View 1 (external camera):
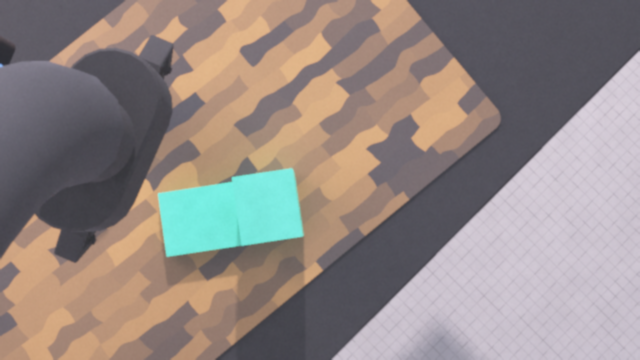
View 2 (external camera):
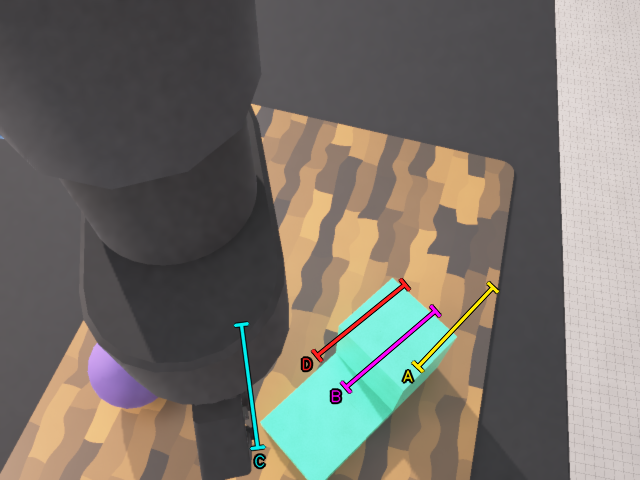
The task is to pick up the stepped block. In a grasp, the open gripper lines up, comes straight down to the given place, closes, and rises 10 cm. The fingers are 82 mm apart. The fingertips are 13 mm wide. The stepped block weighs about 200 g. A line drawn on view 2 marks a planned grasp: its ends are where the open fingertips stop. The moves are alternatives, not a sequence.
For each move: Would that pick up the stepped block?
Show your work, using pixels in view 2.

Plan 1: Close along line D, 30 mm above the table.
Open fingertips: [317, 355] and [404, 284]
Way in: clear.
The fingers overlap it by 35 mm from their tips.
Width at the pads: 48 mm
Once gripped, the pads press on it head-on.
Weight: about 200 g
Center of mass: [377, 363], 30 mm horizontally from the middle of where it's gripped
The pads can hold that.
Answer: Yes.

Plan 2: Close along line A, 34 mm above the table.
Open fingertips: [417, 366] and [492, 287]
Way in: a finger hits the stepped block at [416, 344].
Answer: No.
